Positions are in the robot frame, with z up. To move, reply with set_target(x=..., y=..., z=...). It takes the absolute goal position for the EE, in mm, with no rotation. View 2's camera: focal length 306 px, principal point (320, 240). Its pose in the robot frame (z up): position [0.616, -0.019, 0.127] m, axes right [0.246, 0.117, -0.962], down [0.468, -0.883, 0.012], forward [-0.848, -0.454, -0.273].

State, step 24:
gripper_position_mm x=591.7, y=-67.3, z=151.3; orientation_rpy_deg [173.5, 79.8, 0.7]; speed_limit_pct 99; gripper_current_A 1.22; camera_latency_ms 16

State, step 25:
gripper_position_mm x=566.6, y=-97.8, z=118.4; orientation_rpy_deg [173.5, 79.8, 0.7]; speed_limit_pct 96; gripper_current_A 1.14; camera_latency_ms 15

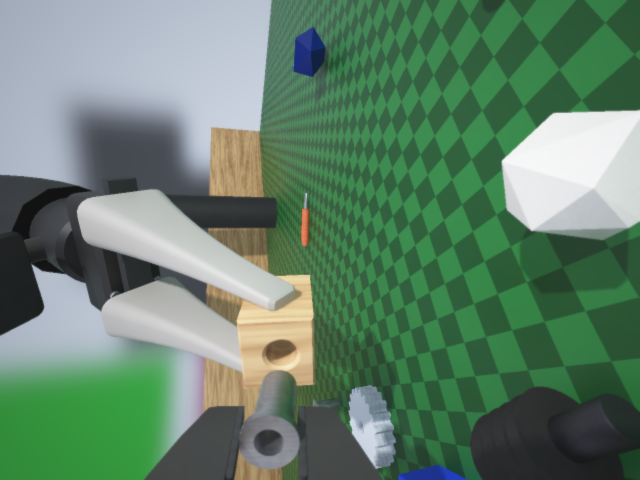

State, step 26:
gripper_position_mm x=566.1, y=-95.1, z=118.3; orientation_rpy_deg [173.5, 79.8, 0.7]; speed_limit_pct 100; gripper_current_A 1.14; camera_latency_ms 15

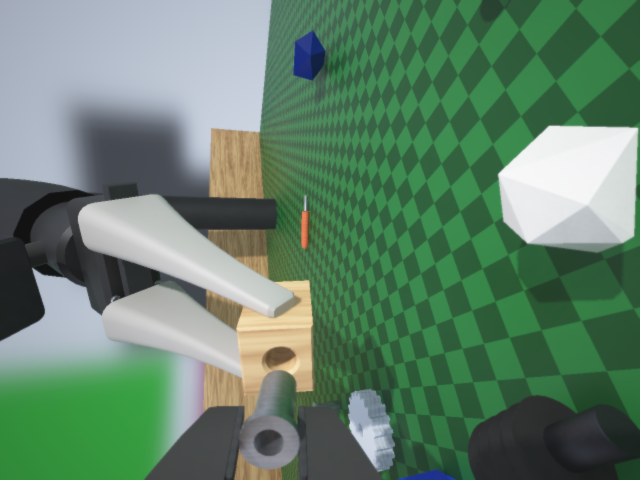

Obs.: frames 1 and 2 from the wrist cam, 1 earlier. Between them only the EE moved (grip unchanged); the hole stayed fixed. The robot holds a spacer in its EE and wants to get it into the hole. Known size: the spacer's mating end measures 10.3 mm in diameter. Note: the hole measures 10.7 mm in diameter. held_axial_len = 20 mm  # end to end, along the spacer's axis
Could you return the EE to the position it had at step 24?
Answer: set_target(x=591.7, y=-67.3, z=151.3)

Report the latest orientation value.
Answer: [173.5, 79.8, 0.7]
